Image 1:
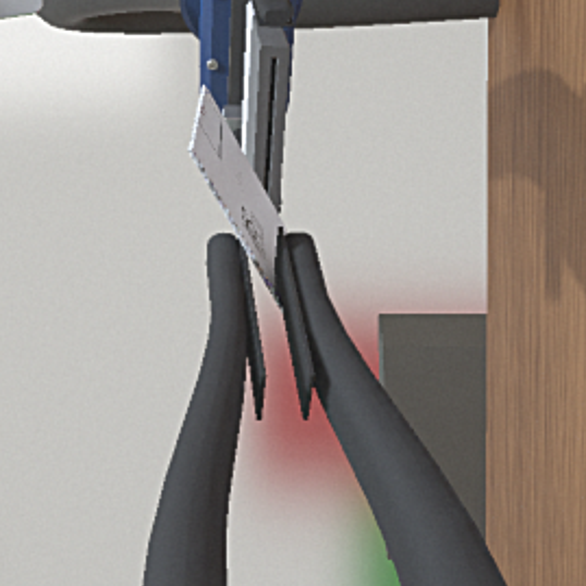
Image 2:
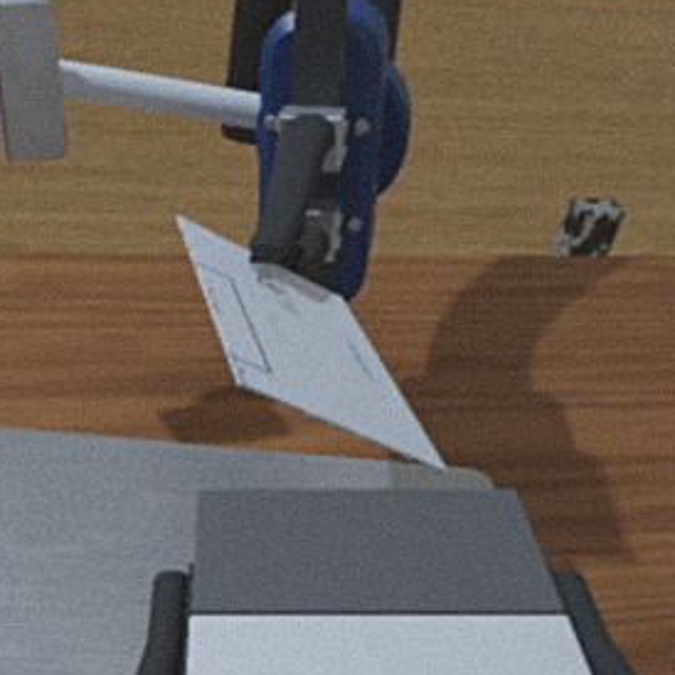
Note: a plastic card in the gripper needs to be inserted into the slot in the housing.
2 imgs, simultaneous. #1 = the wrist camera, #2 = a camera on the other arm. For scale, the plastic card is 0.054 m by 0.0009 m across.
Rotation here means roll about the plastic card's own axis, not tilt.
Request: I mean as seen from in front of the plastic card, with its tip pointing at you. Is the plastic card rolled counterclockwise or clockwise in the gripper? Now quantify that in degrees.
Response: 30° clockwise
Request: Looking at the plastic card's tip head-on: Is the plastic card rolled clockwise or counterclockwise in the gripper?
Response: clockwise
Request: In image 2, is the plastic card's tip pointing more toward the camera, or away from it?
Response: toward
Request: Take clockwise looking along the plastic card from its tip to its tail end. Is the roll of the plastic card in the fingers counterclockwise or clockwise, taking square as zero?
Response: clockwise
